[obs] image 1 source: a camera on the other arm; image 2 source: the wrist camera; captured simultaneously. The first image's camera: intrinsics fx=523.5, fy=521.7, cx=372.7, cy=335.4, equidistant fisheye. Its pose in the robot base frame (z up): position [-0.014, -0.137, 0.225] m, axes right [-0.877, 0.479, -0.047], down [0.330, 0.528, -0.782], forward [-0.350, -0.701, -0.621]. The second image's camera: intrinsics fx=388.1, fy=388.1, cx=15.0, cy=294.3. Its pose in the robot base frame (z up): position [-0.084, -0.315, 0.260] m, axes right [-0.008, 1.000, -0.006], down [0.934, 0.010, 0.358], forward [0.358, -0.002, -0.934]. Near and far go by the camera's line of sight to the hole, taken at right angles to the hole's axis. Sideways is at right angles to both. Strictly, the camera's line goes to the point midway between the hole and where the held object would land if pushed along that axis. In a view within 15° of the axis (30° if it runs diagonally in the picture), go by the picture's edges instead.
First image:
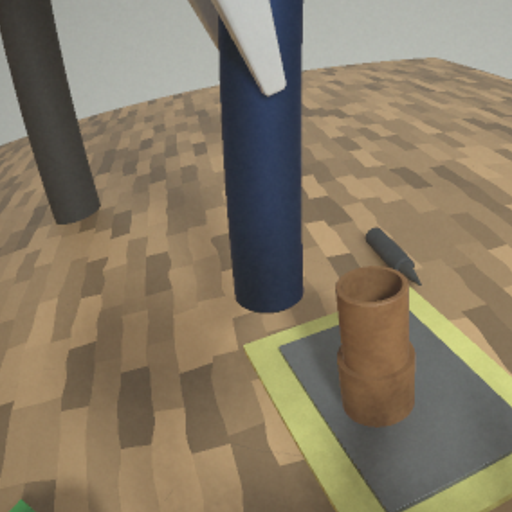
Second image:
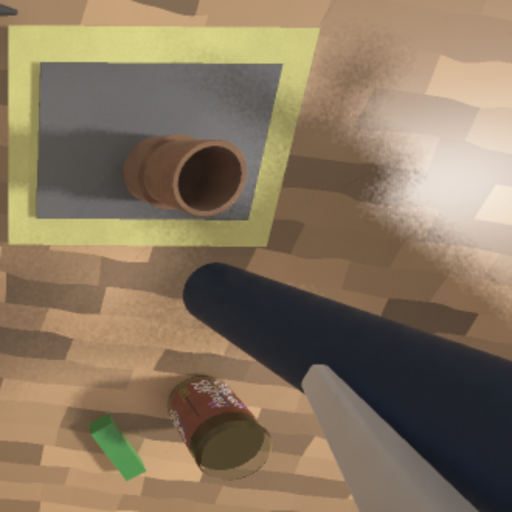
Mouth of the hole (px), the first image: (371, 284)
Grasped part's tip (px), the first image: (269, 297)
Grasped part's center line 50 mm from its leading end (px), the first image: (261, 113)
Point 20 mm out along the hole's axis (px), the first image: (368, 225)
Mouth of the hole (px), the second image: (209, 179)
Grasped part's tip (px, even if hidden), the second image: (211, 291)
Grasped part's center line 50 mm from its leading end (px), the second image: (342, 358)
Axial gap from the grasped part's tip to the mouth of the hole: 8.8 mm
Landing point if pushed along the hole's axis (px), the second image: (199, 282)
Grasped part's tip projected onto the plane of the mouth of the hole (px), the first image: (274, 323)

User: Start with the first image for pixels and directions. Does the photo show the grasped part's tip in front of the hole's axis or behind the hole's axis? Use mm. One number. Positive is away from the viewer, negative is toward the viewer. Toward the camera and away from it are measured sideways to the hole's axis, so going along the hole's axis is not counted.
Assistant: -13.8

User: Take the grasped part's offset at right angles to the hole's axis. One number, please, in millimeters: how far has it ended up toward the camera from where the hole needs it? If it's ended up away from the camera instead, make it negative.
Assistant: +13.8 mm

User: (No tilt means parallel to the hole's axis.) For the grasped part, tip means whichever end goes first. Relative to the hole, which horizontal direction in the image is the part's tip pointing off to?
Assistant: Left

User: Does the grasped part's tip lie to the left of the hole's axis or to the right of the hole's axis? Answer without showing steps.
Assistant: Left

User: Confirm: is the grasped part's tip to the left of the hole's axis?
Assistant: Yes

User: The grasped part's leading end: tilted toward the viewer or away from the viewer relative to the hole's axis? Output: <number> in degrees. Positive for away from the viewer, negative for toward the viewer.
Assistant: -2

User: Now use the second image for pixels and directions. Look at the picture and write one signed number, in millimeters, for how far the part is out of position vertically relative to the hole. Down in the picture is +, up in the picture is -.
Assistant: +28.9 mm

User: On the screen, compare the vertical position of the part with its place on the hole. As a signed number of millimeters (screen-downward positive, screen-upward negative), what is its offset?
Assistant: +28.9 mm

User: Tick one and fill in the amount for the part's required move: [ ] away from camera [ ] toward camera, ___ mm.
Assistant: Toward camera, 15.2 mm
